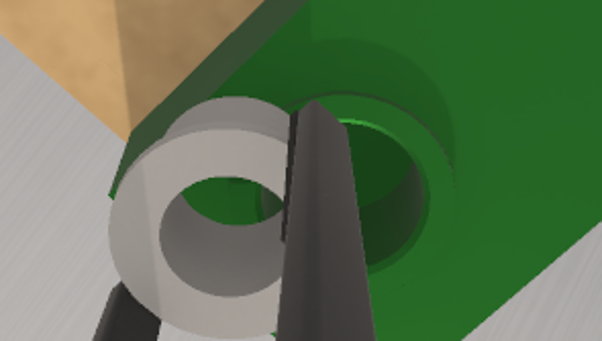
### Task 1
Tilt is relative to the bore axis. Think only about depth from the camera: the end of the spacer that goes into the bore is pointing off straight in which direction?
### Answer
Toward the camera
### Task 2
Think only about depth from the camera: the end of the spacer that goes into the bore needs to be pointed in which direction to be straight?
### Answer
Away from the camera
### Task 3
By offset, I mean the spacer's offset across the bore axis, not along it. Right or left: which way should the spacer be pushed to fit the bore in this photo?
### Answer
It should be pushed to the right.
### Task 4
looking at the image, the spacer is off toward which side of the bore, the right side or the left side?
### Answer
the left side
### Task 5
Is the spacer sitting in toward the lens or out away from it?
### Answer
in
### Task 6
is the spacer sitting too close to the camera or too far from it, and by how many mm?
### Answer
too close to the camera, 4.0 mm
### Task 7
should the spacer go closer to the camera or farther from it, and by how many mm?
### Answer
farther from the camera, 4.0 mm
